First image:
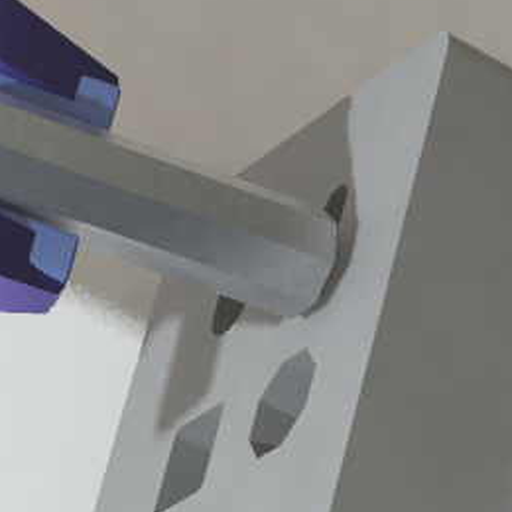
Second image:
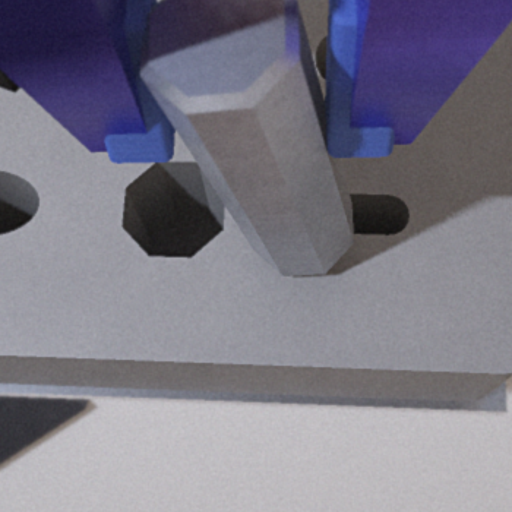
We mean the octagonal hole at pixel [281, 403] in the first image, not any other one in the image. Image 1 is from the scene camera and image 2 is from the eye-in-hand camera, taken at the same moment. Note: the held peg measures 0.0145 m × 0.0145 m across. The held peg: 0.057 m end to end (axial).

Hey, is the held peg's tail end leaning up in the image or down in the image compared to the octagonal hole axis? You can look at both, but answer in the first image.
down
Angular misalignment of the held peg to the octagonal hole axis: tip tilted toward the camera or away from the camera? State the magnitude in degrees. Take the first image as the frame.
away, 5 degrees
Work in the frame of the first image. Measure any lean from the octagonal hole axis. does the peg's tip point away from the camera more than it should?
yes
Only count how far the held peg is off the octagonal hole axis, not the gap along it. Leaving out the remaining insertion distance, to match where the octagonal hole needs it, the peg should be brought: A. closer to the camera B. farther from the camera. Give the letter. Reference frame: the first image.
A
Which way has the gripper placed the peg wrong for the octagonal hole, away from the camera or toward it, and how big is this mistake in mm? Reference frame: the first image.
Away from the camera, 7.0 mm.
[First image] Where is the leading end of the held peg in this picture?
(314,266)
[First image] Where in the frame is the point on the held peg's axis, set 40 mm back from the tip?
(51,173)
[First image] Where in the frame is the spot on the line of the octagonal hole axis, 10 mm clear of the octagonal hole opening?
(218,371)
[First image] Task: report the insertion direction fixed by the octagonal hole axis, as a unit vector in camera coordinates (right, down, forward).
[0.82, 0.41, 0.39]
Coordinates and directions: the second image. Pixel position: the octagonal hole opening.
(174,208)
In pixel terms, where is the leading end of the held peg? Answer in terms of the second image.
(303,228)
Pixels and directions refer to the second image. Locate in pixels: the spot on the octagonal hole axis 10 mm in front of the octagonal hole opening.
(165,184)
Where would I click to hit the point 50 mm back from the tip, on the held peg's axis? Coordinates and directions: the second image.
(231,67)
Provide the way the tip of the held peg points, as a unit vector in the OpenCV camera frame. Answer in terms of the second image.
[0.18, 0.34, 0.92]
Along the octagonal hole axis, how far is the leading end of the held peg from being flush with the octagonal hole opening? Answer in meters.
0.0020 m
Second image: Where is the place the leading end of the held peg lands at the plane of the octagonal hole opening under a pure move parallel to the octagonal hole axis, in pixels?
(303,233)
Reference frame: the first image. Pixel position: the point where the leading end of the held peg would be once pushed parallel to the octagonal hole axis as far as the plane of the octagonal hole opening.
(326,272)
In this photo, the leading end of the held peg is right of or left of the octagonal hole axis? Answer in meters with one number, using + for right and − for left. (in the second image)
0.0183
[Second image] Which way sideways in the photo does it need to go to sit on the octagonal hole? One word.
left
